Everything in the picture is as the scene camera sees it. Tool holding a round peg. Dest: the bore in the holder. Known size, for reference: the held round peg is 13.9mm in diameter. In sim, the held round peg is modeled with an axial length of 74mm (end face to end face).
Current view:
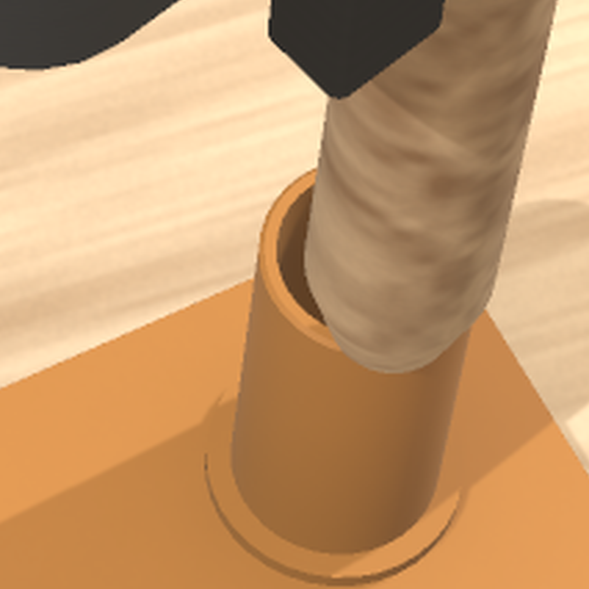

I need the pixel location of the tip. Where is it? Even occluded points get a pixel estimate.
[390, 316]

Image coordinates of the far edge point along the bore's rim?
[386, 171]

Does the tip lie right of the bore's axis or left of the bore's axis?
right

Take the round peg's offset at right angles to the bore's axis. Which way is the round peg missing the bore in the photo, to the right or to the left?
It's missing it to the right.

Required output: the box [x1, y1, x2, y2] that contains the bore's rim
[276, 170, 465, 338]

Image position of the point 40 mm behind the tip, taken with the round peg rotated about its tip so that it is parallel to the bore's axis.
[442, 40]

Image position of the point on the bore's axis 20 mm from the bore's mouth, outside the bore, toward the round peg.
[394, 122]

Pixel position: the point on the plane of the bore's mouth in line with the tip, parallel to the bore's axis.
[383, 350]

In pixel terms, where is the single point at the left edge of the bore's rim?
[277, 235]

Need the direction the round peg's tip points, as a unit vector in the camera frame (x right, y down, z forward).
[0.00, 0.57, 0.82]

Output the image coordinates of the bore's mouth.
[371, 253]

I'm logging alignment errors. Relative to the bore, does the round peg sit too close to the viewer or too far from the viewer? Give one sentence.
It sits too close to the viewer.

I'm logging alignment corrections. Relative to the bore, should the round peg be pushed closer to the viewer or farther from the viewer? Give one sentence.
It should be pushed farther from the viewer.
